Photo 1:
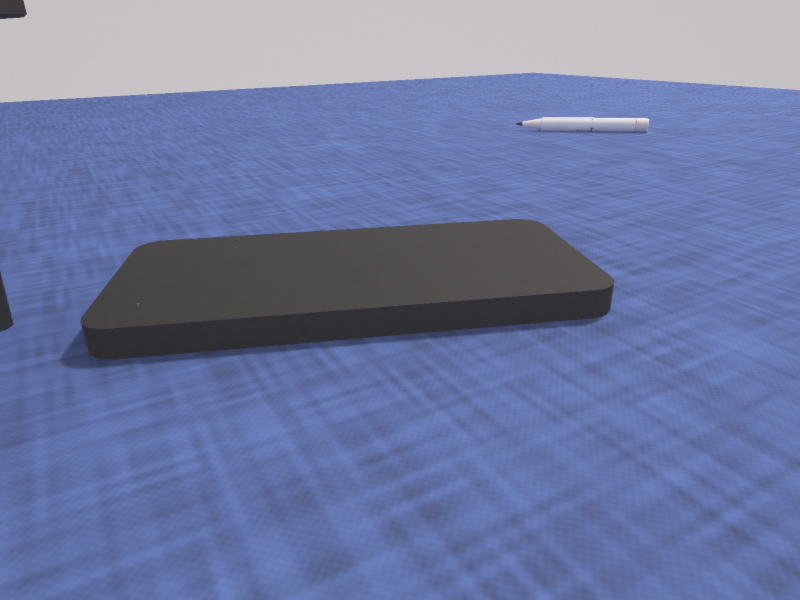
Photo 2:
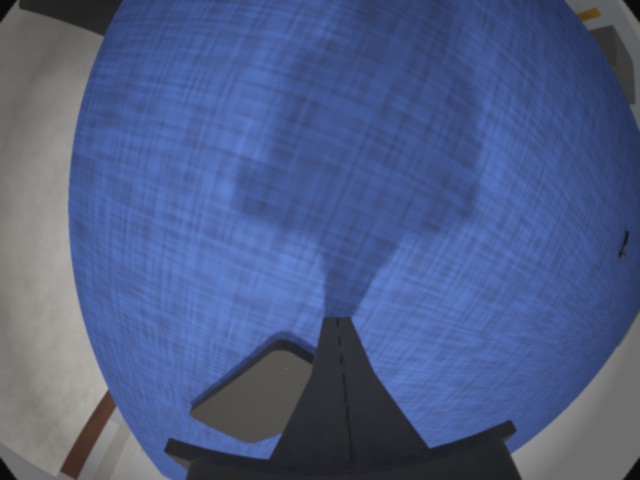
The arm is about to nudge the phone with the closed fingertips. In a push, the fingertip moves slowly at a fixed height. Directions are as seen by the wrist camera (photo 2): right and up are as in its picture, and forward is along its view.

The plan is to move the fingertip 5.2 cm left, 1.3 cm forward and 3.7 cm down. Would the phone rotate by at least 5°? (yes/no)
yes

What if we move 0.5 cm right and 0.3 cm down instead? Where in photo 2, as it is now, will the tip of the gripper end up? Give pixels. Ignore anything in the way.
(345, 330)
